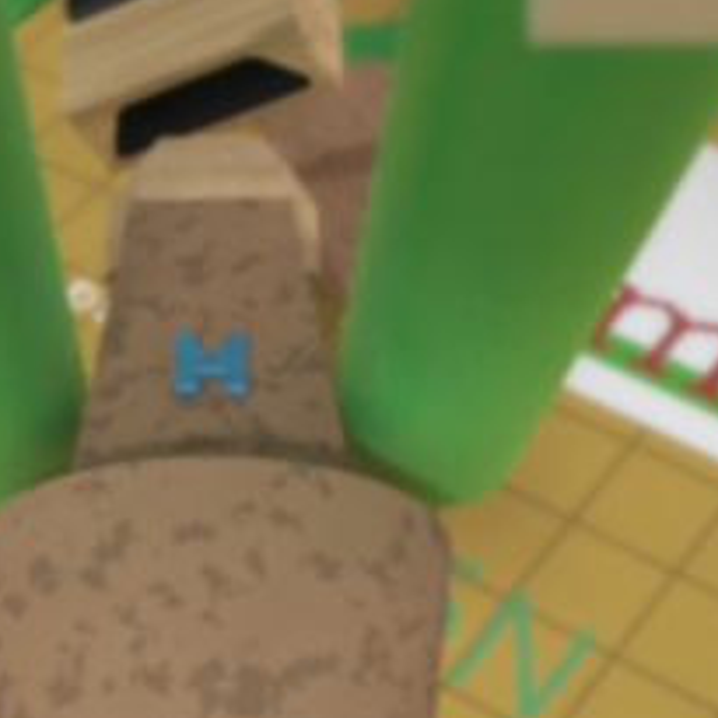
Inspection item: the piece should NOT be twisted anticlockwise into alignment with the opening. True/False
False
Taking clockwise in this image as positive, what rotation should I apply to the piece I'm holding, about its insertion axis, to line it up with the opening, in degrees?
-28.0°
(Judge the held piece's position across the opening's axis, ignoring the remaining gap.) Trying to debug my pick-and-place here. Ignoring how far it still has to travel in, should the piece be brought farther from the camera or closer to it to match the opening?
Closer
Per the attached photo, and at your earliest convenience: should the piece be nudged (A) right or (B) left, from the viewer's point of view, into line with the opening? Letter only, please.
B
